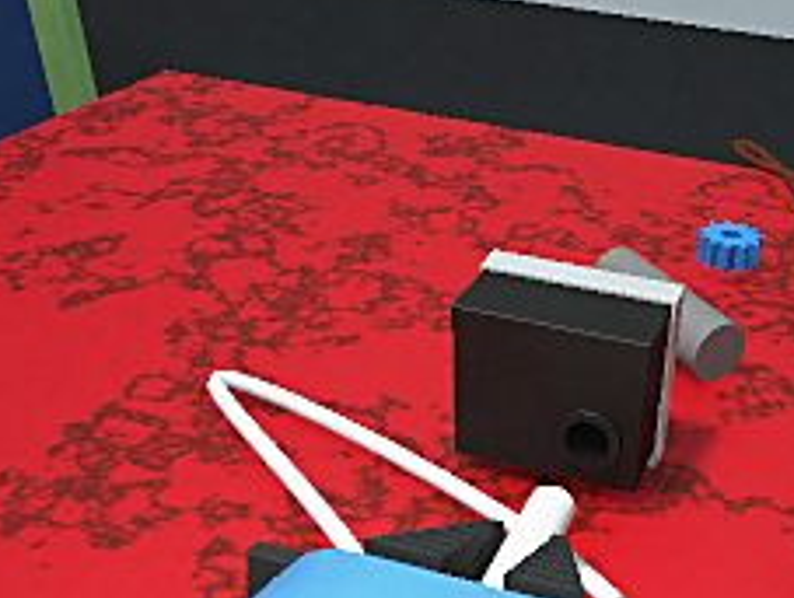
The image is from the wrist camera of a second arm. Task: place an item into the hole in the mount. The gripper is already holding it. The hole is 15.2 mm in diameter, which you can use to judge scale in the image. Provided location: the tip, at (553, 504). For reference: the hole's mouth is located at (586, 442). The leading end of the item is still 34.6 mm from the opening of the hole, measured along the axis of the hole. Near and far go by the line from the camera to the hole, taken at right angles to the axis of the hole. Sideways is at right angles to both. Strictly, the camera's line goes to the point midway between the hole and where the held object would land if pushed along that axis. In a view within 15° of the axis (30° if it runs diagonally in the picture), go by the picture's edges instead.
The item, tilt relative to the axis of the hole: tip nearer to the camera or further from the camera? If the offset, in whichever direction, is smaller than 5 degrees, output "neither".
neither
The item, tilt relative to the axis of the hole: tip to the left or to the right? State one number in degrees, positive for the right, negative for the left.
0
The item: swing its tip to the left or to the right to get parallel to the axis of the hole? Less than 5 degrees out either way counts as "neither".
neither
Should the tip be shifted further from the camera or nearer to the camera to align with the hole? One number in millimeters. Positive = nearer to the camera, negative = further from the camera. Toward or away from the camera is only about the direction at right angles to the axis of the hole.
0
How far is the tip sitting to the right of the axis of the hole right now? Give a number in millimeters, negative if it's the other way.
0
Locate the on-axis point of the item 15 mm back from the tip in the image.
(536, 534)
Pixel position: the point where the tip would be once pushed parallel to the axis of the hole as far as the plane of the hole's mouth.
(586, 443)
